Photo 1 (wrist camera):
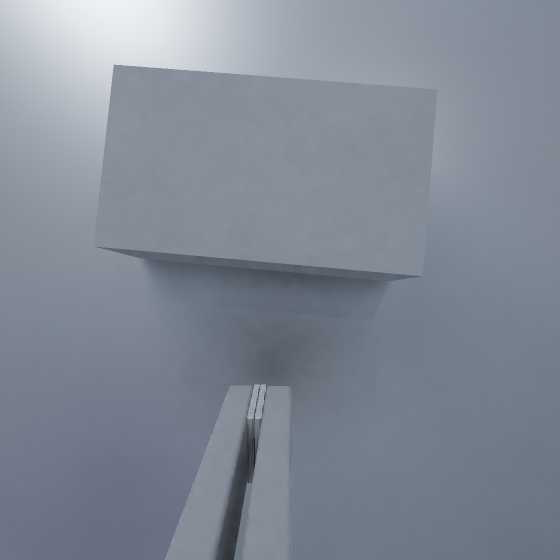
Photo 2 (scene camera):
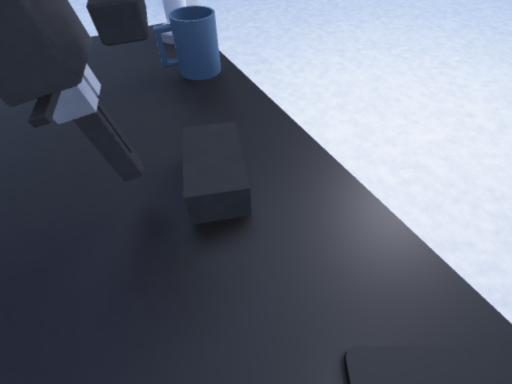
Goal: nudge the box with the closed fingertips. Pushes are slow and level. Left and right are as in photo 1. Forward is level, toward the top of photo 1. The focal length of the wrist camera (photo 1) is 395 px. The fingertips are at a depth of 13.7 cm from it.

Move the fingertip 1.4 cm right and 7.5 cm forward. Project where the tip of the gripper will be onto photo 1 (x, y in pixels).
(299, 197)

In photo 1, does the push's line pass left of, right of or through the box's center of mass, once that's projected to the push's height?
Right of it

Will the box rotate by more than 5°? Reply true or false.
true

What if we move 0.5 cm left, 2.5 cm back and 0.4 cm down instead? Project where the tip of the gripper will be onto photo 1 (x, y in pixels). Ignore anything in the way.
(247, 481)
